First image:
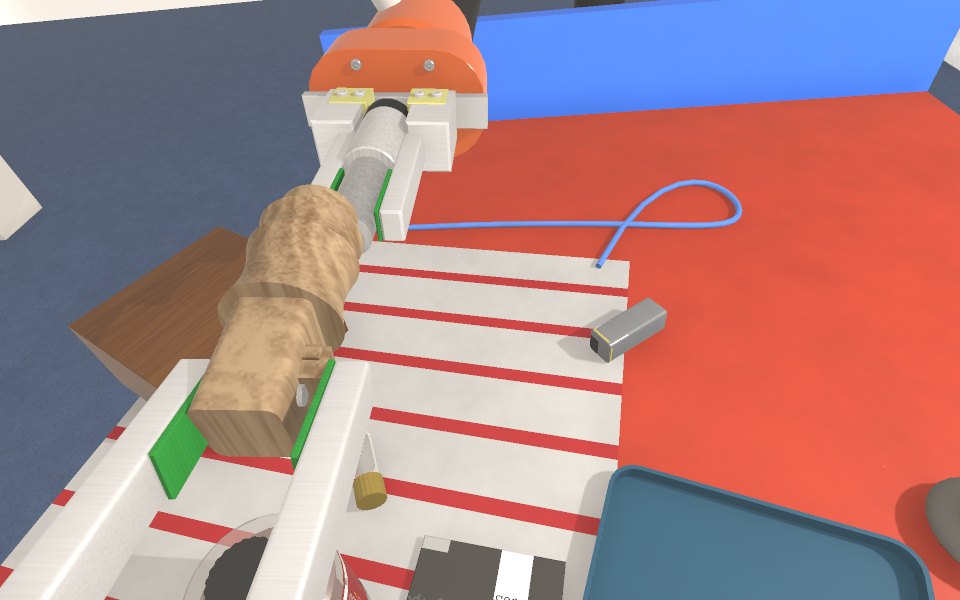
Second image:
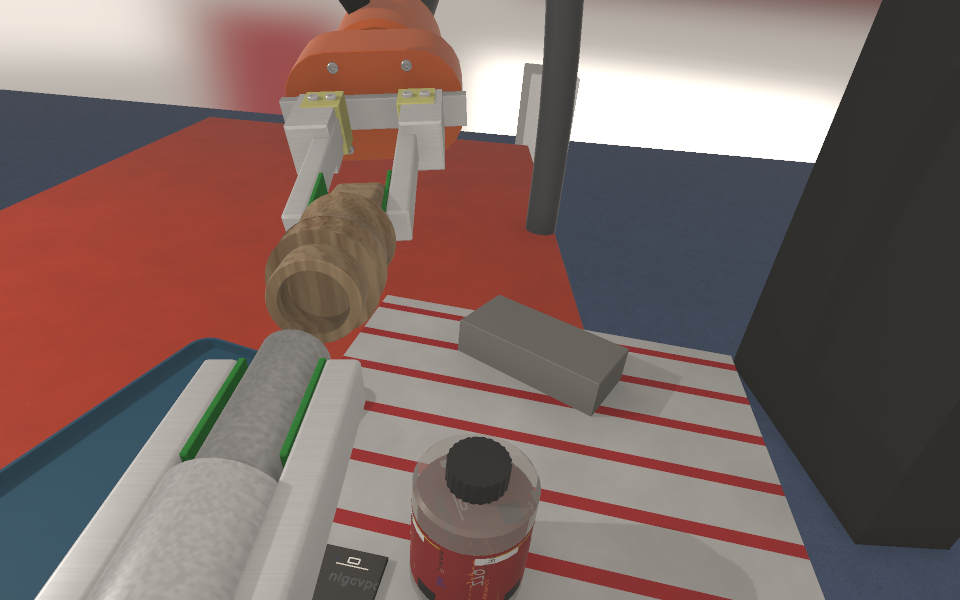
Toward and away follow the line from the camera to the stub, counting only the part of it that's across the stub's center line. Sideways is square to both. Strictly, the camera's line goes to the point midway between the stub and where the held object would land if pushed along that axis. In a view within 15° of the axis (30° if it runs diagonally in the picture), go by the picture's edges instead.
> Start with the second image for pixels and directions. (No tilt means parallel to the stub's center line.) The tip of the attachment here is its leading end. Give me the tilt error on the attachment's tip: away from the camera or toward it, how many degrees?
Toward the camera, 5°
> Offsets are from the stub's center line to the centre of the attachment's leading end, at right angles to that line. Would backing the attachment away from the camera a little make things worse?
No
